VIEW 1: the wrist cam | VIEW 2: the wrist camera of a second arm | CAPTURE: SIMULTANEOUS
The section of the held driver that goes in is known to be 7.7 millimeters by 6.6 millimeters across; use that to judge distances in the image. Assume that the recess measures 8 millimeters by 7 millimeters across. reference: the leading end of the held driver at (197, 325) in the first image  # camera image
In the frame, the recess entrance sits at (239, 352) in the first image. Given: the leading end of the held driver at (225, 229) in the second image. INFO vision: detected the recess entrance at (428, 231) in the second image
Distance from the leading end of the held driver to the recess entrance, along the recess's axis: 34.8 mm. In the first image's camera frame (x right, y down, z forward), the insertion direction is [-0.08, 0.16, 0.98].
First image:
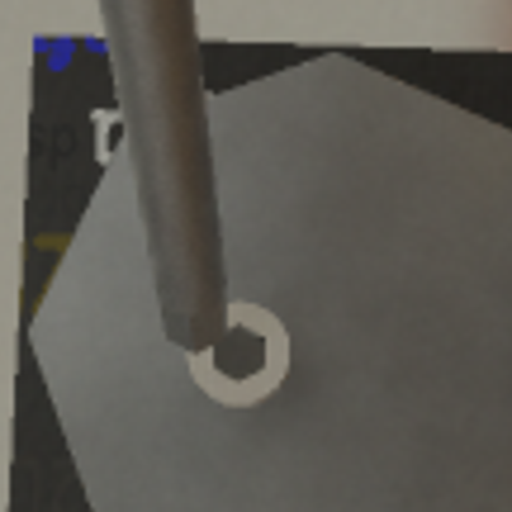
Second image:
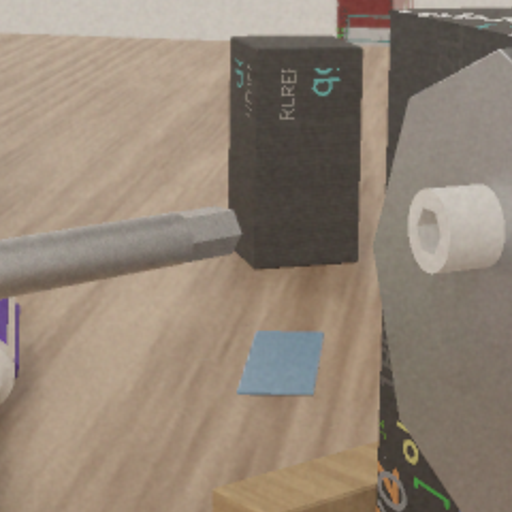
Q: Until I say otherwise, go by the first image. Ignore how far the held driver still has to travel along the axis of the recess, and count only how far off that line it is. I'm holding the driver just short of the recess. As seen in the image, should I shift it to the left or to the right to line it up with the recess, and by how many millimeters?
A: To the right, 3 mm
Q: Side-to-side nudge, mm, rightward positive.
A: 3 mm
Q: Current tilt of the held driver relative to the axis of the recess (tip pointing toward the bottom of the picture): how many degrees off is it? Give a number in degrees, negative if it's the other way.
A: 21
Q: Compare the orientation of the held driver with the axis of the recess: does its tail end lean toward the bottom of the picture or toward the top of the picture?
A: up
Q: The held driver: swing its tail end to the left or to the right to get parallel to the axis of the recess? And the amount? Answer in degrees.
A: right, 1°
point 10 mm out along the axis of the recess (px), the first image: (236, 346)
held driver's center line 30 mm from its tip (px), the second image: (62, 258)
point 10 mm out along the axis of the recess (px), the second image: (373, 237)
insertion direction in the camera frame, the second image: [0.84, -0.04, 0.55]
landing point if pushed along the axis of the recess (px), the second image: (429, 210)
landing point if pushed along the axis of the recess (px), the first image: (212, 351)
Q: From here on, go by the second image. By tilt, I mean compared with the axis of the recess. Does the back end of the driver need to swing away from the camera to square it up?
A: Yes
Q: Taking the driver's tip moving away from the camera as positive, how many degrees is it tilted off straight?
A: 21°
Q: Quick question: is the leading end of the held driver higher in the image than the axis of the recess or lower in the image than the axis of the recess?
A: higher
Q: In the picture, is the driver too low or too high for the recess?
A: It's too high in the picture.
